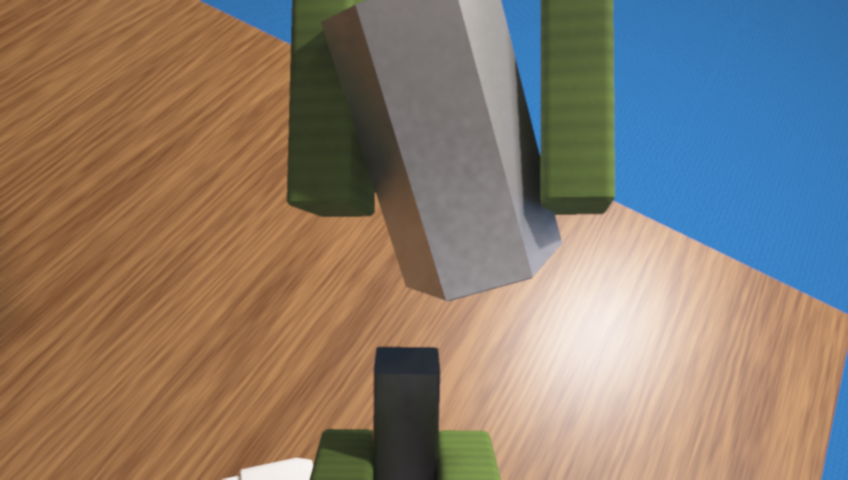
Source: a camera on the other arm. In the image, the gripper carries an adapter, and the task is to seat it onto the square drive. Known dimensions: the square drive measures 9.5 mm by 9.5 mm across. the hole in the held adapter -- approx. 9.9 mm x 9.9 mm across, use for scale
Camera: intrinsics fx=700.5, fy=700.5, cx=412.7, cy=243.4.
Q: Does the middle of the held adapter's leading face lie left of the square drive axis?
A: no
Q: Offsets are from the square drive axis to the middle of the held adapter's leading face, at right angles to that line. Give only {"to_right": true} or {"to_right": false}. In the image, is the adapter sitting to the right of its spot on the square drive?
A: {"to_right": true}
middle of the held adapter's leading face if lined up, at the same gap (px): (408, 264)
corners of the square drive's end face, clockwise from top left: (376, 346), (438, 347), (440, 374), (372, 373)
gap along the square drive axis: 14.6 mm
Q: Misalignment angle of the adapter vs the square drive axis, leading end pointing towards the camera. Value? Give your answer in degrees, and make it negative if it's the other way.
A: -1
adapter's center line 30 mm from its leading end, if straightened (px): (493, 44)
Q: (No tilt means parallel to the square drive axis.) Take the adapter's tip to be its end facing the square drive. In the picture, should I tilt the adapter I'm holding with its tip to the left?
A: Yes
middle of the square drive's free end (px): (407, 359)
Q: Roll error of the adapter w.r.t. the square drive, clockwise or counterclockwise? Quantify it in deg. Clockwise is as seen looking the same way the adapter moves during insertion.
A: clockwise, 1 degree
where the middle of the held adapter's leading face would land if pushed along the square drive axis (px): (479, 363)
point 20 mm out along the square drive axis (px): (408, 227)
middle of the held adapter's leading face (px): (483, 267)
